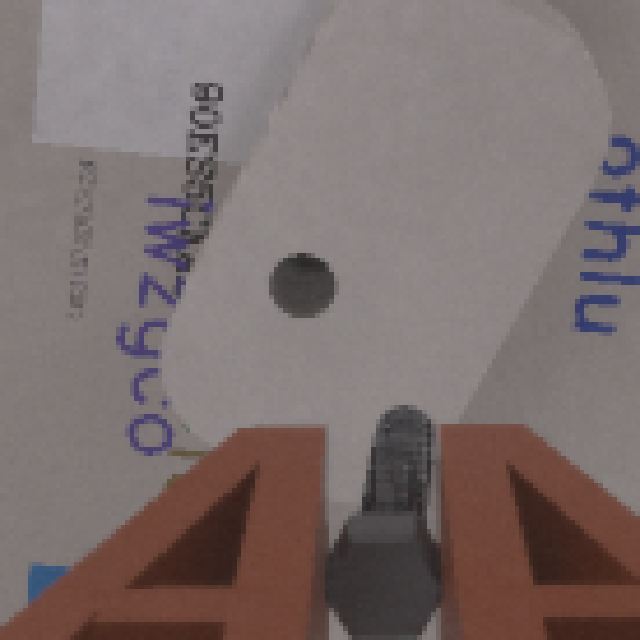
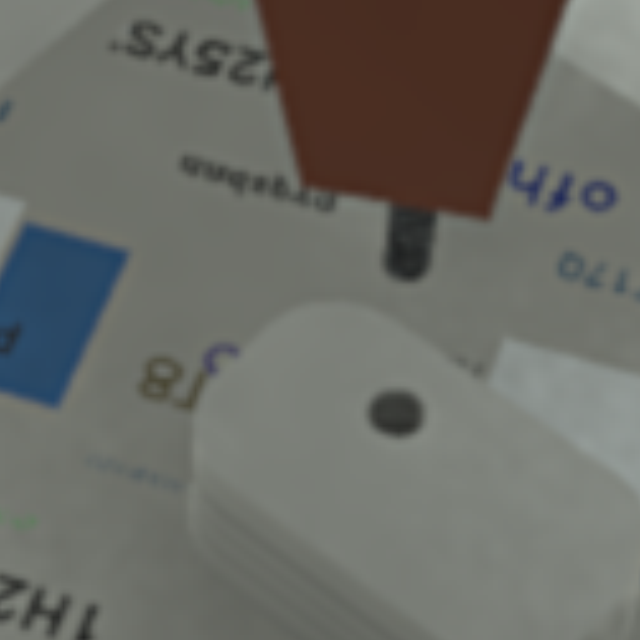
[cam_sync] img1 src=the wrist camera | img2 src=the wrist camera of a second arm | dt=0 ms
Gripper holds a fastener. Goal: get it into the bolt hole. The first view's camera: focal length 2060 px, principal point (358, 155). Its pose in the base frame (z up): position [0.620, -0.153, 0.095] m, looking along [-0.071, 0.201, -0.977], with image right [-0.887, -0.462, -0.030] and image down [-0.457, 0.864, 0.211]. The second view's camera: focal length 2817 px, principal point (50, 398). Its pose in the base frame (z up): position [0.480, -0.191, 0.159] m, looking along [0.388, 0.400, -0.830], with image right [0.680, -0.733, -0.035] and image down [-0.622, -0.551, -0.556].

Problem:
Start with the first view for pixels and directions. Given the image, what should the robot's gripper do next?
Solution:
Swing the fastener's back end 2 degrees to the right, pivoting on its tip. Shift the fastener 8.6 mm to the left and 1.1 mm further from the camera. Then slide it straight in.
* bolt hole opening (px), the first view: (302, 286)
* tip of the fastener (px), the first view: (405, 432)
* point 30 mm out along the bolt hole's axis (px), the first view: (277, 406)
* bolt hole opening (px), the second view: (396, 413)
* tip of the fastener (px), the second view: (406, 265)
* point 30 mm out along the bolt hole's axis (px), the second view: (419, 225)
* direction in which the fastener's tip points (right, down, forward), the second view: [0.02, 0.59, 0.81]
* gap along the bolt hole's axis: 35.5 mm
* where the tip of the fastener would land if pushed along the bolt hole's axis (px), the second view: (380, 487)
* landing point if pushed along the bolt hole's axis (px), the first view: (408, 285)
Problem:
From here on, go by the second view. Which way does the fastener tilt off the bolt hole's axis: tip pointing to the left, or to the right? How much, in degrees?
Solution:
0 degrees
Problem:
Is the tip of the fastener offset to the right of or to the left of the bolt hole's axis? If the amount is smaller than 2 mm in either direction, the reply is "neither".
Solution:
neither
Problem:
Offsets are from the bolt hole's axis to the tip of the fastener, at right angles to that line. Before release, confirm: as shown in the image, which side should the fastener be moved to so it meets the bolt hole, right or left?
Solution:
Right
